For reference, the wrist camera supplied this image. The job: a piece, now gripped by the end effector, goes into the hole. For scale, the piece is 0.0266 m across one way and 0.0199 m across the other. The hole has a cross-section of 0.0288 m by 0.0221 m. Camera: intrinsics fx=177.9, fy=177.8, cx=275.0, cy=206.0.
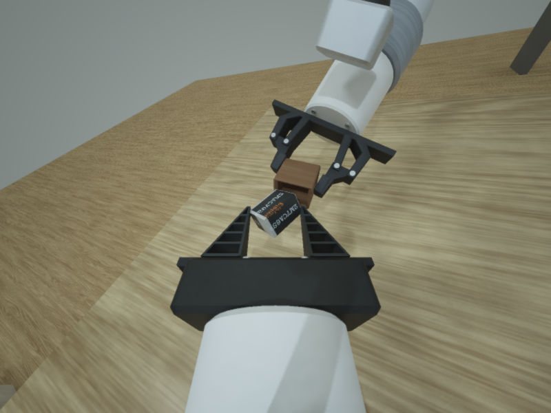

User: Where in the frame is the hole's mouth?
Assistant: (291, 194)
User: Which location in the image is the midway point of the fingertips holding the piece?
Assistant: (275, 208)
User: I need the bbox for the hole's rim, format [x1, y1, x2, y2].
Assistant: [276, 182, 308, 206]
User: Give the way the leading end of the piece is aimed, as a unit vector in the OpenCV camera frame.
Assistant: [0.71, -0.61, 0.35]
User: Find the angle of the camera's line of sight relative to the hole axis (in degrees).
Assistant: 48.6 deg
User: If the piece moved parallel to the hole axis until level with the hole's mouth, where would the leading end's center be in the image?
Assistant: (291, 194)
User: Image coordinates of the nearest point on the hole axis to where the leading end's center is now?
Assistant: (289, 199)
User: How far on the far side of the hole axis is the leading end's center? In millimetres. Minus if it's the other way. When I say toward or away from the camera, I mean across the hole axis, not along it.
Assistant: 0
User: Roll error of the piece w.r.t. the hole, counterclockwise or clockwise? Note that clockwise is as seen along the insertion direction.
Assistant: Counterclockwise
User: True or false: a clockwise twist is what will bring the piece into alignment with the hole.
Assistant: True
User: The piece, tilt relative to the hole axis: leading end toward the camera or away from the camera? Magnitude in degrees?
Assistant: Toward, 12.1 deg
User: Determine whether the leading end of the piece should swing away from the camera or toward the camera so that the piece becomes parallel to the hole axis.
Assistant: Away
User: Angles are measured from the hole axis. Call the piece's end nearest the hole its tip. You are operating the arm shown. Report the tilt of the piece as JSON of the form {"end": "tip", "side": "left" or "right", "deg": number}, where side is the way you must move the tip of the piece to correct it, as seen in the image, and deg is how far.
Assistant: {"end": "tip", "side": "left", "deg": 22.4}
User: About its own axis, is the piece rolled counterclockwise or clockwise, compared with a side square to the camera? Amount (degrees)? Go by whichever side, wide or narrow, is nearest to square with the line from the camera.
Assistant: Clockwise, 33.5 deg
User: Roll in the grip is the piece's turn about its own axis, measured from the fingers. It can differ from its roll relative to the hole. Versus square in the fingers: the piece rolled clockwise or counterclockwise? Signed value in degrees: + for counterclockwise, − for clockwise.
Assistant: 35.5
